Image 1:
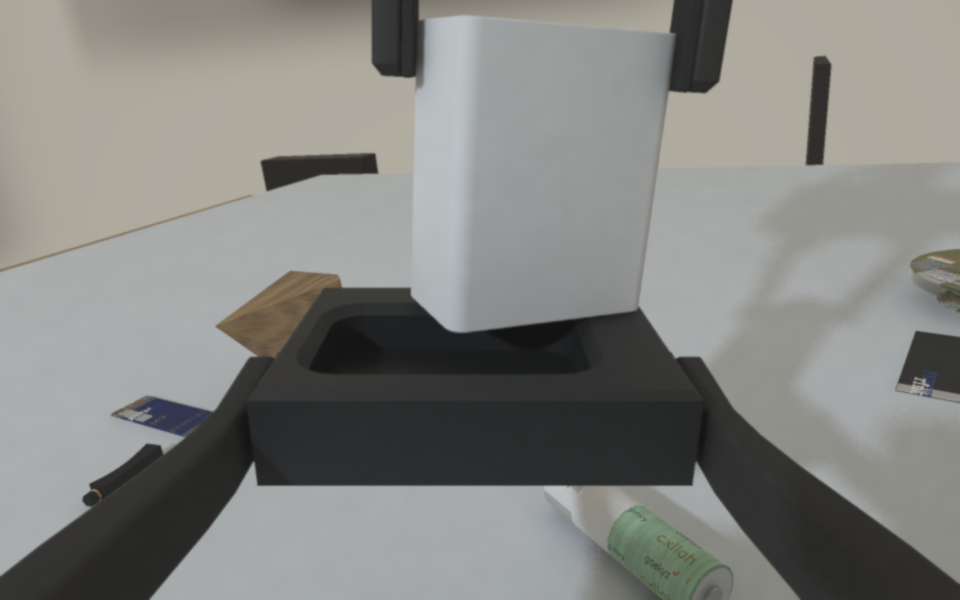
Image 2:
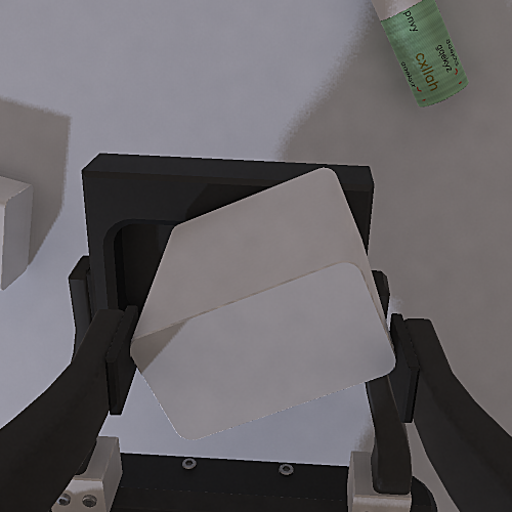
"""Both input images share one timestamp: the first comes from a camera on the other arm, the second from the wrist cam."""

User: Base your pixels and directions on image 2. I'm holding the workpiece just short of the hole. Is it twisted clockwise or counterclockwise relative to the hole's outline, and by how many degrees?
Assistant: Counterclockwise, 24.7 degrees.

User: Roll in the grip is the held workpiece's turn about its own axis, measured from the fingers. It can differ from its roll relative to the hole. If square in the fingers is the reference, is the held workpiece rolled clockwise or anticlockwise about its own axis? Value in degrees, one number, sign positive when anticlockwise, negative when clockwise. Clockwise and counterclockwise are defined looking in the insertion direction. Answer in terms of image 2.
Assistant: 24.7

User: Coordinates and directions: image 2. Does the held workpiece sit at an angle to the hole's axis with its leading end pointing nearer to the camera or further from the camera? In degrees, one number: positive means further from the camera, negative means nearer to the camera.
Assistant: 0.8

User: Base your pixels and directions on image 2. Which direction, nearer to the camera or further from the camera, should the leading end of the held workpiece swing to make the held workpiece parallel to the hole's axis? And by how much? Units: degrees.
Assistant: Nearer, 0.8 degrees

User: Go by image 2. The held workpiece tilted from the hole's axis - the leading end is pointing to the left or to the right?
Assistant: Left

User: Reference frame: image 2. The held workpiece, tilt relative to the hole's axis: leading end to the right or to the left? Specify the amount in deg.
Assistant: Left, 2.8 degrees

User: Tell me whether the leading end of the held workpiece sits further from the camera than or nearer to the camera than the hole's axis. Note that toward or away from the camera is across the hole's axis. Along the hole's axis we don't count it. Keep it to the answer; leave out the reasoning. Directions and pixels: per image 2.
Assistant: Nearer

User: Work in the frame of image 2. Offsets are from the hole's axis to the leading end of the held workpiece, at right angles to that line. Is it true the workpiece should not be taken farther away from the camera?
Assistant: No

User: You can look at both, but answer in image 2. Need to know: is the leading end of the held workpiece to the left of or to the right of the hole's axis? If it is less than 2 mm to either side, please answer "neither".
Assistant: Right

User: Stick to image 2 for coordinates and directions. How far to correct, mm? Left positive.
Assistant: 10.9 mm
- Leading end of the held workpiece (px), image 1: (524, 301)
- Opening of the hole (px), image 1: (451, 333)
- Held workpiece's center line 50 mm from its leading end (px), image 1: (546, 29)
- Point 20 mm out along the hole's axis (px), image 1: (450, 224)
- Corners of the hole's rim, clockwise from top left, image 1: (336, 305), (571, 305), (596, 368), (300, 368)
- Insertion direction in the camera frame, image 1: [0.00, 0.94, 0.33]
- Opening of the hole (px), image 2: (208, 285)
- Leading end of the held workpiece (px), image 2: (267, 239)
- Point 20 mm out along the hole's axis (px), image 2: (196, 326)
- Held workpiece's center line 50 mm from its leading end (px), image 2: (263, 355)
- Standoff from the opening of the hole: 1.3 mm
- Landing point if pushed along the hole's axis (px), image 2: (267, 237)
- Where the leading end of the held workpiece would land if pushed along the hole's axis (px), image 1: (524, 307)

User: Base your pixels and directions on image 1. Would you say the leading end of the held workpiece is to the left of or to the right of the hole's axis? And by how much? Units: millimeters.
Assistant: Right, 13.7 mm

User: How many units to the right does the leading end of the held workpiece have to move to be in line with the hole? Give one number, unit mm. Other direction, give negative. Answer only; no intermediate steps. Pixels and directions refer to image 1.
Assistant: -13.7
